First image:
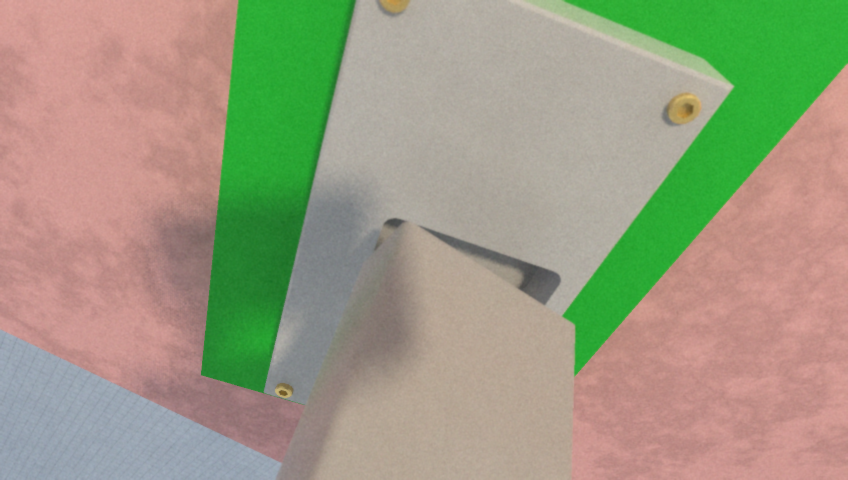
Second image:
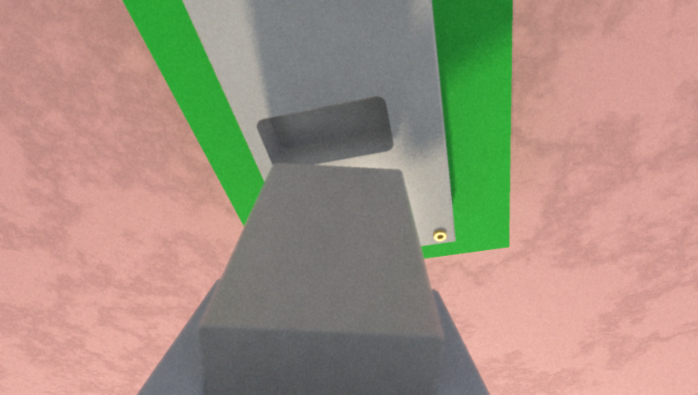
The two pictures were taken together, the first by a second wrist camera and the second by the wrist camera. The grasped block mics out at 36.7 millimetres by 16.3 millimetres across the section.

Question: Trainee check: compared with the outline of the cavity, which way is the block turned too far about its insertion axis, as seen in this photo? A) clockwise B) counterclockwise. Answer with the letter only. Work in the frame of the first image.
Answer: A
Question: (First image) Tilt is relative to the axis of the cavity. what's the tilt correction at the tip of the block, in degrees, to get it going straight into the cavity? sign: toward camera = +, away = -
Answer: -9.6°
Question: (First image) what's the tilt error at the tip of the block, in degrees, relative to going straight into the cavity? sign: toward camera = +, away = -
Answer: +9.6°
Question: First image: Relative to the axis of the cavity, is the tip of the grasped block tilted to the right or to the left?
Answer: Right
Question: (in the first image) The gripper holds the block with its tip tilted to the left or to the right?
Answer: The tip is tilted to the right.
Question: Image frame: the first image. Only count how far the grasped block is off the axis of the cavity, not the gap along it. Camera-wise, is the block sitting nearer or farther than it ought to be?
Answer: nearer
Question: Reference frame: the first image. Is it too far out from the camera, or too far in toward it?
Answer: Too far in toward the camera, 9.7 mm.
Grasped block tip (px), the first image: (468, 295)
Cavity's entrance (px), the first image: (461, 277)
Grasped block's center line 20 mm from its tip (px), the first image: (447, 399)
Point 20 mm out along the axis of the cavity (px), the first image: (456, 349)
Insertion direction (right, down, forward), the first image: [0.10, -0.60, 0.80]
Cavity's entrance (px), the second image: (325, 135)
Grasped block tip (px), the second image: (336, 192)
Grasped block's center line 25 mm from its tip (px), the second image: (331, 240)
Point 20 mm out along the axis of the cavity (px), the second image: (320, 174)
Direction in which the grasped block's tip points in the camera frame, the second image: [0.01, -0.46, 0.89]
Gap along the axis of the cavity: 15.8 mm
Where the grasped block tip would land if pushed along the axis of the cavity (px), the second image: (338, 160)
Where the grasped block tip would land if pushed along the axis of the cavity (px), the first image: (471, 242)
